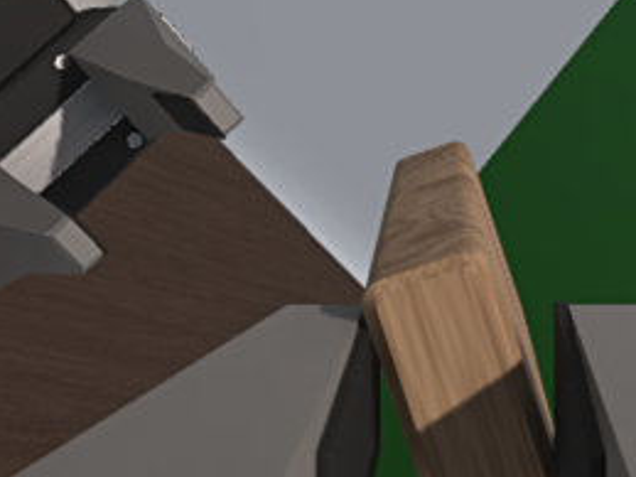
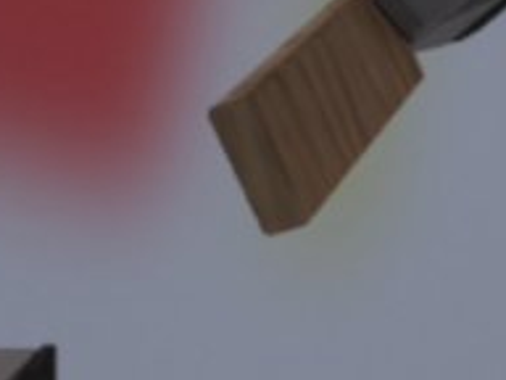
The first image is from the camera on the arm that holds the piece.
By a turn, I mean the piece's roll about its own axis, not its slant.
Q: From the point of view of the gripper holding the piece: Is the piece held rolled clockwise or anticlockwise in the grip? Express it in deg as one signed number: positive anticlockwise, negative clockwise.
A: 18
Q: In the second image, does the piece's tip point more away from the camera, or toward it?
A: Toward
